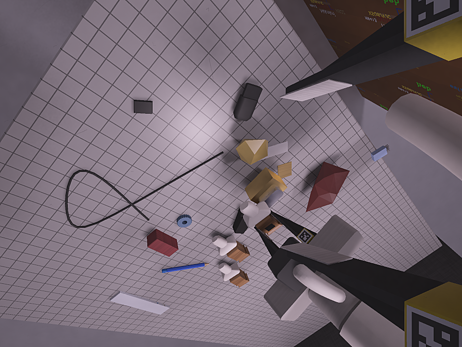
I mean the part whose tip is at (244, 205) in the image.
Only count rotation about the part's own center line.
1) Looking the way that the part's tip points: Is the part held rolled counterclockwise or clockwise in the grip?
counterclockwise
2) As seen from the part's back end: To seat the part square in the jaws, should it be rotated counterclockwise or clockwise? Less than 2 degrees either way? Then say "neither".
clockwise
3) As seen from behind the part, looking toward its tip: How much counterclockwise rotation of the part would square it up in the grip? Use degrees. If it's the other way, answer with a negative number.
-14
